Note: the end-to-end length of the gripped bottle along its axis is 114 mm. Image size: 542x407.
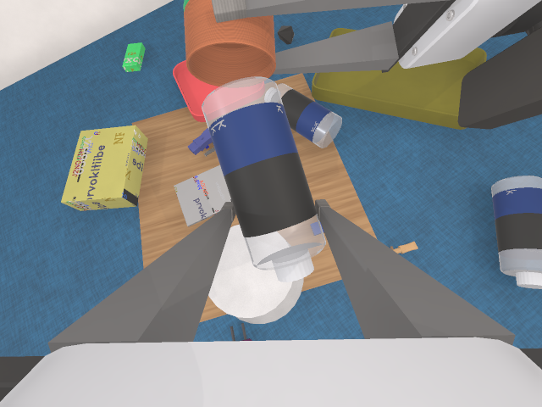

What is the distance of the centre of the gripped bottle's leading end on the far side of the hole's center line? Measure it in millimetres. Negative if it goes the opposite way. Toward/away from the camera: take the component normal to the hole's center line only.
0

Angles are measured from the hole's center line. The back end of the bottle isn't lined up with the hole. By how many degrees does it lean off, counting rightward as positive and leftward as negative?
+15.0°

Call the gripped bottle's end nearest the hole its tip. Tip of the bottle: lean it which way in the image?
Right

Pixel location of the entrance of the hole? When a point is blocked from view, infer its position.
(232, 68)

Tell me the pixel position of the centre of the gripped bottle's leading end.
(238, 95)

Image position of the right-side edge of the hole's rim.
(273, 69)

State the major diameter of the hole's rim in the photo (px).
85 px

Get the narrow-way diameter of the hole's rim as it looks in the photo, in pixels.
44 px

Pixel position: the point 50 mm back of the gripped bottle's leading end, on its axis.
(264, 175)

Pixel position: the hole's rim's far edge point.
(233, 87)

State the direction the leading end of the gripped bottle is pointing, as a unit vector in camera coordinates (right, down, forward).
[-0.31, -0.95, -0.04]

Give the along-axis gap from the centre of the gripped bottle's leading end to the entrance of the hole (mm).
16 mm

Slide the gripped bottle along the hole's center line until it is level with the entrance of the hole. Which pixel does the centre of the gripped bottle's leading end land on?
(237, 69)

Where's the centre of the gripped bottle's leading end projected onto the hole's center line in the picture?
(233, 95)

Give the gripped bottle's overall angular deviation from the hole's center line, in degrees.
15.0 deg
